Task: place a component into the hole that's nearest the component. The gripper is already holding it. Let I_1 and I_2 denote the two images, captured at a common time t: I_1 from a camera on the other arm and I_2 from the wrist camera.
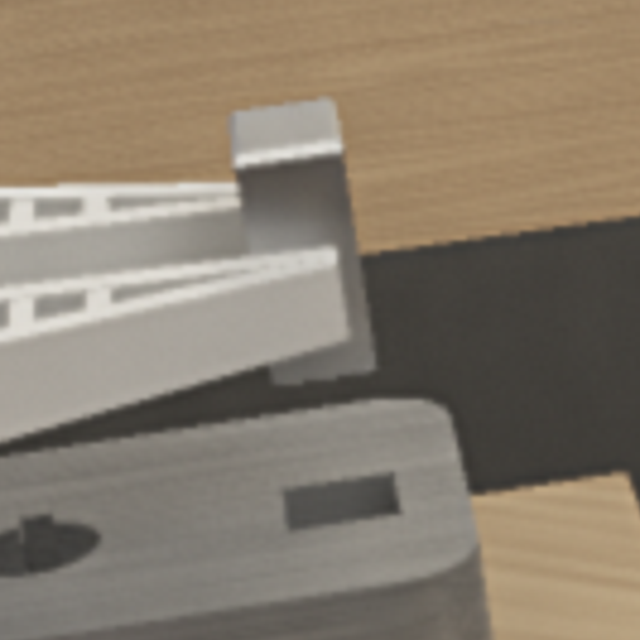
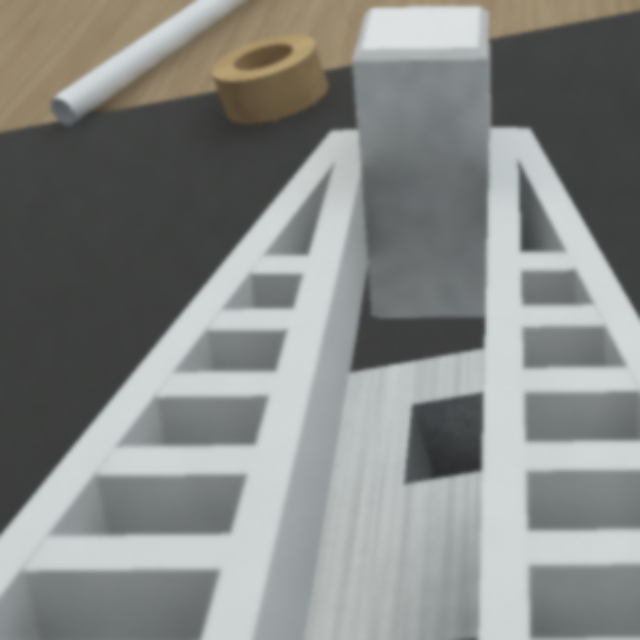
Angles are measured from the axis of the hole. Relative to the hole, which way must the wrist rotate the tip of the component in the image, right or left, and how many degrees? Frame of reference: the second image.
Right, 11.3 degrees

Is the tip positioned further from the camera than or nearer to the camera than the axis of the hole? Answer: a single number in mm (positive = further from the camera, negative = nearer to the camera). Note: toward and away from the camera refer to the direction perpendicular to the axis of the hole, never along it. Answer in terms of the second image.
0.5

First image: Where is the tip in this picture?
(321, 355)

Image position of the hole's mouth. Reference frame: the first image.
(340, 501)

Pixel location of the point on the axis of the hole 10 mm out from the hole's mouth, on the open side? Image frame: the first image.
(326, 416)

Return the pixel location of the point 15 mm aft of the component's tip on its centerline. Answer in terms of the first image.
(301, 230)

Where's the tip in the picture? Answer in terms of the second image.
(435, 289)

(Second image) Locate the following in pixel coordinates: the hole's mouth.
(467, 432)

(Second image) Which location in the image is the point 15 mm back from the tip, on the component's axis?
(428, 150)

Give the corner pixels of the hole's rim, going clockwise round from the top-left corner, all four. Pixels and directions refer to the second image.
(411, 404), (527, 383), (529, 463), (403, 485)

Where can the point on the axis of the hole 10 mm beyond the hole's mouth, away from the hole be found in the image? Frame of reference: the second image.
(444, 354)

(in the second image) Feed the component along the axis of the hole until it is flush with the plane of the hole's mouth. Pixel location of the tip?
(475, 427)

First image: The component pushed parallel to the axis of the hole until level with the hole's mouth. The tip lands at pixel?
(346, 503)

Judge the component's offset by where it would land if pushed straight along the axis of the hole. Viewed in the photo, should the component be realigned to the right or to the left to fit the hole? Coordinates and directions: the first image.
Left

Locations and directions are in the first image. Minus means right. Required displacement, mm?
0.6 mm
